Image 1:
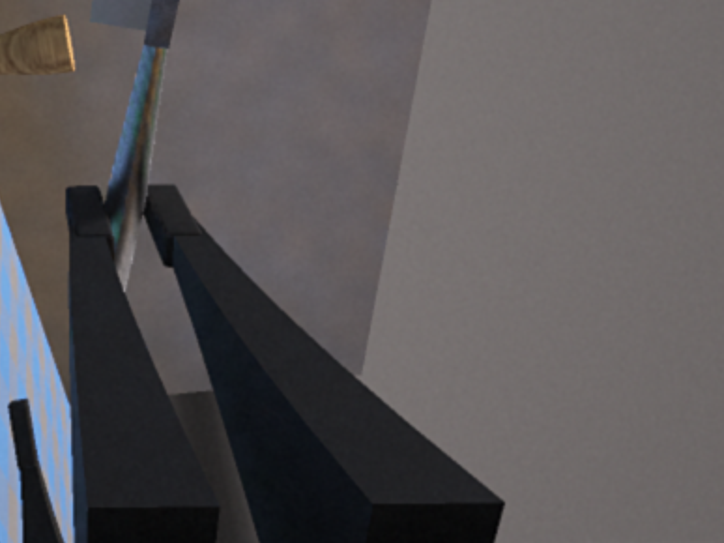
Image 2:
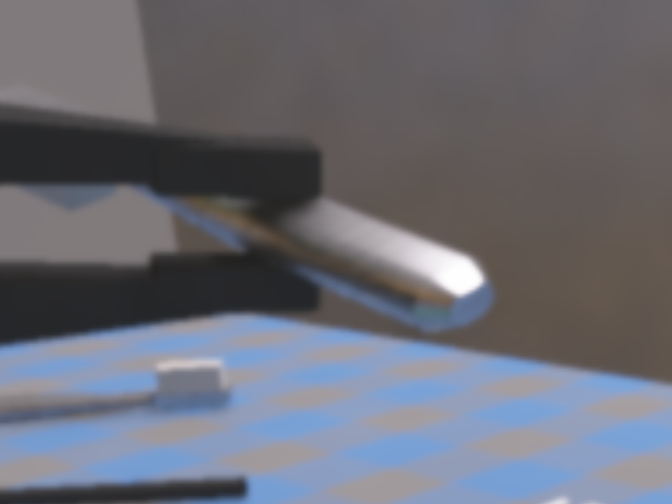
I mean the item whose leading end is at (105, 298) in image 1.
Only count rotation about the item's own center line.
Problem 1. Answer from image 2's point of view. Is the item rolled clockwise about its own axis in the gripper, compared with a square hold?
No
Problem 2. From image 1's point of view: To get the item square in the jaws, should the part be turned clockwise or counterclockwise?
Counterclockwise
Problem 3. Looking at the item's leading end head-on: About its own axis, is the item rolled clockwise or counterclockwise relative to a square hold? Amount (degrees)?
Counterclockwise, 15°
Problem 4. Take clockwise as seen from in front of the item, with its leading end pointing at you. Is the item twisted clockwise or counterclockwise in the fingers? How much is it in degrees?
Counterclockwise, 15°
